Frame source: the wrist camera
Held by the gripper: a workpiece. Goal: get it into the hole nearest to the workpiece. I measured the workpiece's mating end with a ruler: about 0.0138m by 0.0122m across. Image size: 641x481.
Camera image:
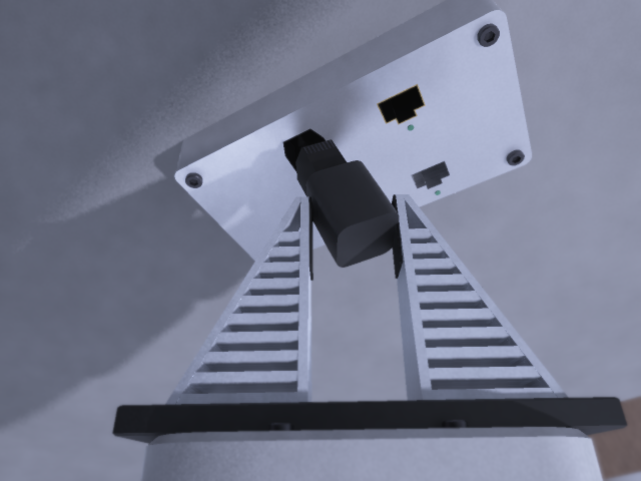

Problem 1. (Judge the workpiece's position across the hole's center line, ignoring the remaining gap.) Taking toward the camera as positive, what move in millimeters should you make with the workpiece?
-1.4 mm
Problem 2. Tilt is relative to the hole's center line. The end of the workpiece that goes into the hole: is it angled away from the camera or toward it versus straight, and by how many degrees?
Toward the camera, 6°
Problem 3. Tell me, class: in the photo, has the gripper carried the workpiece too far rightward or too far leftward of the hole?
It has carried it too far rightward.
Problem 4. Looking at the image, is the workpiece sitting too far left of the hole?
No
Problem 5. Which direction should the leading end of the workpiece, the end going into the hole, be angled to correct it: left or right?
right
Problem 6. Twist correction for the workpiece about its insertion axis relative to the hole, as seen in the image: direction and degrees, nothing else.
counterclockwise 25°
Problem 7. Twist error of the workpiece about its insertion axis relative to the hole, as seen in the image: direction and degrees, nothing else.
clockwise 25°
